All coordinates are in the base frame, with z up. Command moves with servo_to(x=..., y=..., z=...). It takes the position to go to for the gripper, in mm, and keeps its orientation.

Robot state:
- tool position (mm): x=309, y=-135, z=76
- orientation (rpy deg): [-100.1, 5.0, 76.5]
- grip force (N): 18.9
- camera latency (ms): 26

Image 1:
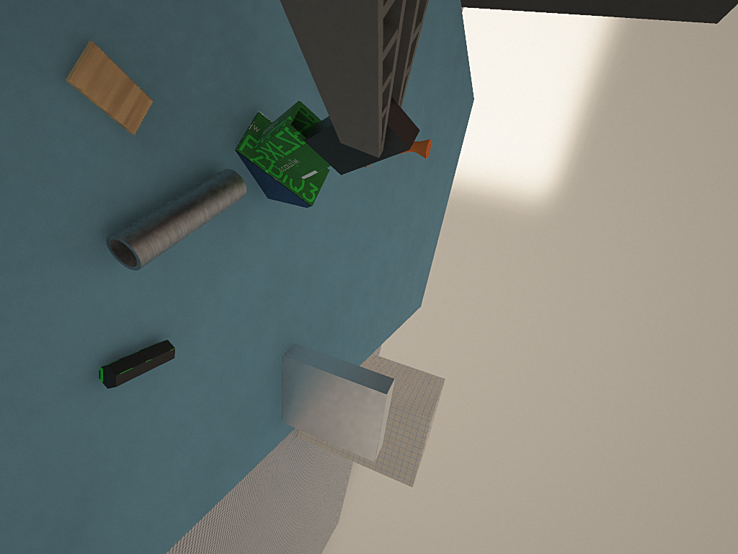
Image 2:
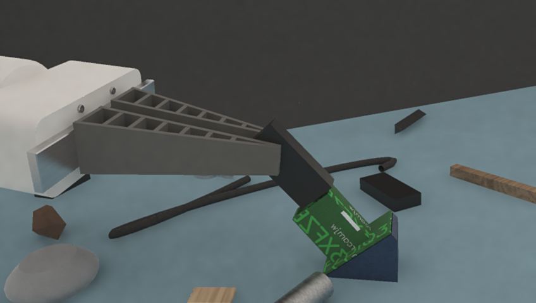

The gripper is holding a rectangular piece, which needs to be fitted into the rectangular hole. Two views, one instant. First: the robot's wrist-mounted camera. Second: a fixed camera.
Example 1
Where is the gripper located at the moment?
x=309, y=-135, z=76
